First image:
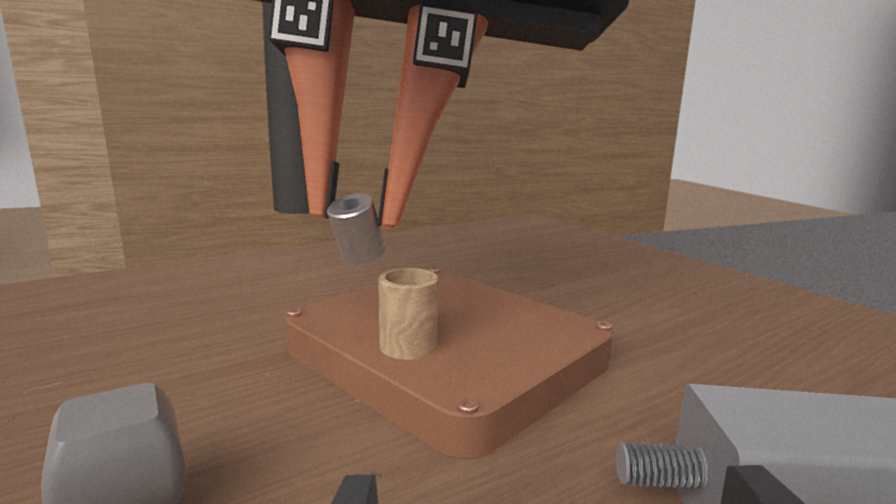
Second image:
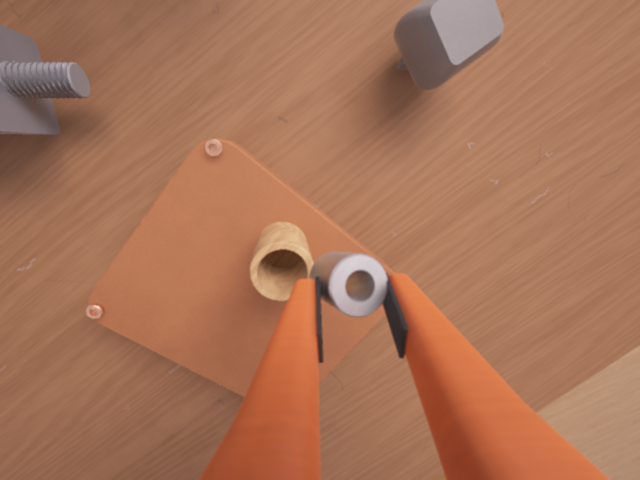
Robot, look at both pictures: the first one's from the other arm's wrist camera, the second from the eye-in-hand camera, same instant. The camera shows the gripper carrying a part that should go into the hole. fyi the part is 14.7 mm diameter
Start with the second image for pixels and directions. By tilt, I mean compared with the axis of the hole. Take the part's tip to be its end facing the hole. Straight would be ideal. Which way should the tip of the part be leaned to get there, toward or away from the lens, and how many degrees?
Toward the lens, 16.0°
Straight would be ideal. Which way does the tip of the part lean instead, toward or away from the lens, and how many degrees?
Away from the lens, 16.0°
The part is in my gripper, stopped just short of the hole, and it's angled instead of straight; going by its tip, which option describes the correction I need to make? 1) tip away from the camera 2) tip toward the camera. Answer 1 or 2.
2
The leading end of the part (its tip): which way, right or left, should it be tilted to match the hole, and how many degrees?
Right, 12.2°
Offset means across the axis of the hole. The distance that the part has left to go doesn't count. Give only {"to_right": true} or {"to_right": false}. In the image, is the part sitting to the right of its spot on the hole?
{"to_right": true}
